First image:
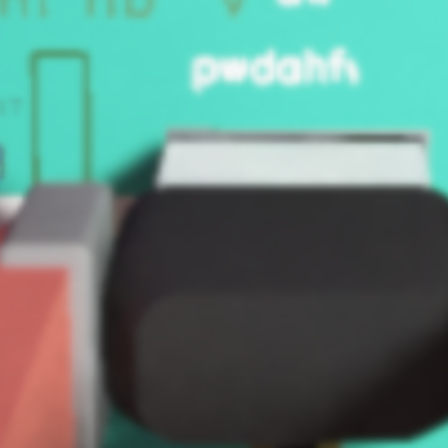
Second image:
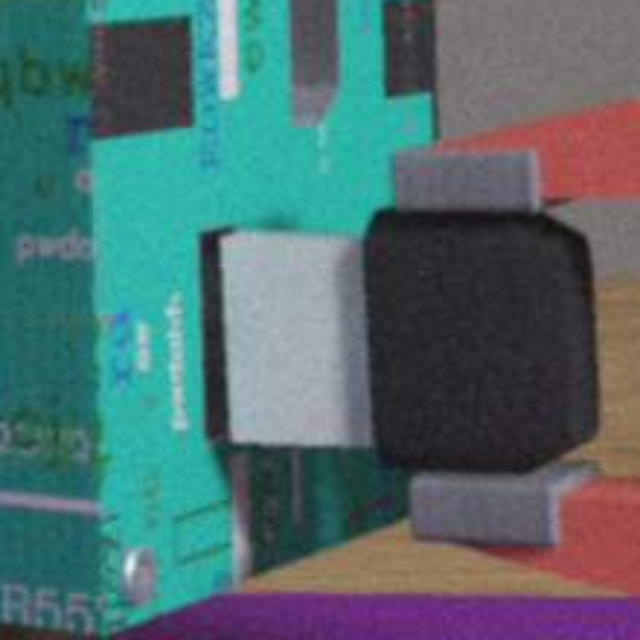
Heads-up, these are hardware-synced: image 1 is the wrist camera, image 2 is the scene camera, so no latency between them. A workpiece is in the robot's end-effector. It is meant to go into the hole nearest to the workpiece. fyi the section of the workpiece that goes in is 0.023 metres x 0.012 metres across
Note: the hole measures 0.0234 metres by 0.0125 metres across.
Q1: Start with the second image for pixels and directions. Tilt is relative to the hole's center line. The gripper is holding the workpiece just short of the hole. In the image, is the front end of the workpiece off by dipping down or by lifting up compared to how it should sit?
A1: down
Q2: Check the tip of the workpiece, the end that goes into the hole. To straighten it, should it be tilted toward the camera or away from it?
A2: Away from it
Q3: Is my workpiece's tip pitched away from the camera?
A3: No.
